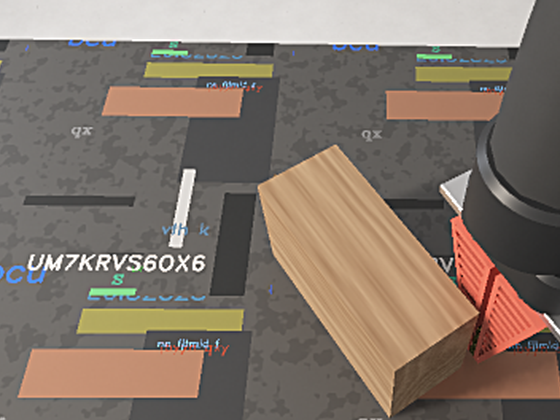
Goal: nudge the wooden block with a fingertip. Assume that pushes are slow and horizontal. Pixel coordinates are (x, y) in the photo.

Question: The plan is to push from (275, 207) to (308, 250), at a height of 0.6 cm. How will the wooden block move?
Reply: It slides along with almost no turn.
